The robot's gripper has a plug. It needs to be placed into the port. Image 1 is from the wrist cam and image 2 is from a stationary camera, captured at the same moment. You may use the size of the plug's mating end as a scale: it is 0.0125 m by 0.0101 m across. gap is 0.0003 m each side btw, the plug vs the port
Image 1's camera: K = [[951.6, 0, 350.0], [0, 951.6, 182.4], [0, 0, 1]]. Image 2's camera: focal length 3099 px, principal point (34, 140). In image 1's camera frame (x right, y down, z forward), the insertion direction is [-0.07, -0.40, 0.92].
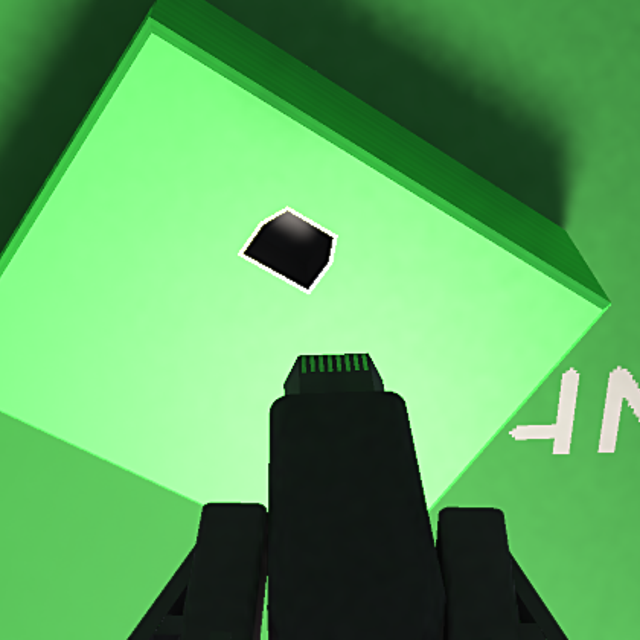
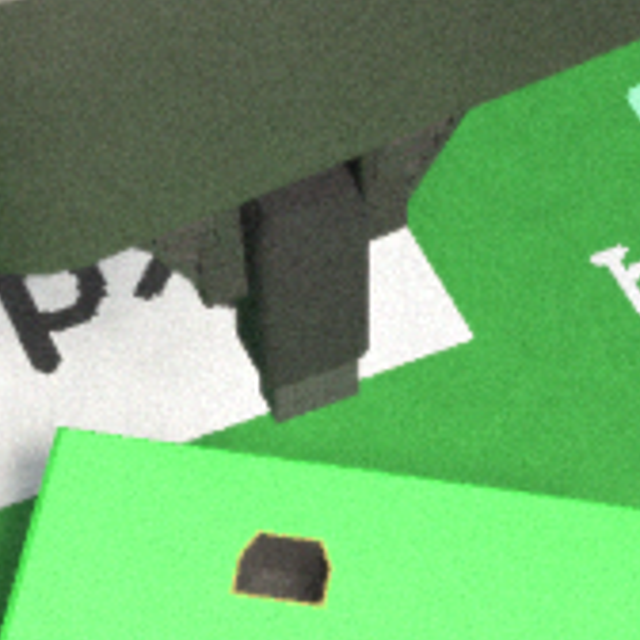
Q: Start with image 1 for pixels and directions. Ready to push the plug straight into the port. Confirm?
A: No. Twist the plug 34.1° clockwise, as seen from its tail end. Shift the plug 4.5 mm left and 1.2 mm away from the camera. Then guide it straight in.
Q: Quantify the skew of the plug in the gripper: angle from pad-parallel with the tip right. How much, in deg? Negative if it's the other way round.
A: -5.0
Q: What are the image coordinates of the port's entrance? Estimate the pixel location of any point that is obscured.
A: (293, 248)
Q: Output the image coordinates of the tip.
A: (333, 387)
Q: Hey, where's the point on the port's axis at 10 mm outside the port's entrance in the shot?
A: (294, 277)
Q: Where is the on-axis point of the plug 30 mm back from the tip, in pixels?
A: (350, 568)
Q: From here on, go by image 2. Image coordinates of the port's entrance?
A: (284, 567)
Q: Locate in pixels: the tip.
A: (303, 383)
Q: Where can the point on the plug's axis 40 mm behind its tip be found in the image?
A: (298, 197)
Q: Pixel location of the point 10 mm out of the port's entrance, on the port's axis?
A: (282, 529)
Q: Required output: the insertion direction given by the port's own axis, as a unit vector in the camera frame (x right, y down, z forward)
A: [0.08, 0.66, 0.75]
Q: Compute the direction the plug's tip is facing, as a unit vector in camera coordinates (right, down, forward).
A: [0.08, 0.66, 0.75]
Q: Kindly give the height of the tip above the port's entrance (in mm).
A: 41.5 mm
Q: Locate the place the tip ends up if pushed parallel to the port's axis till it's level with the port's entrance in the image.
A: (307, 550)
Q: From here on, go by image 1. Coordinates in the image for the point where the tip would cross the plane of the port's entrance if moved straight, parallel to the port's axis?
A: (319, 239)
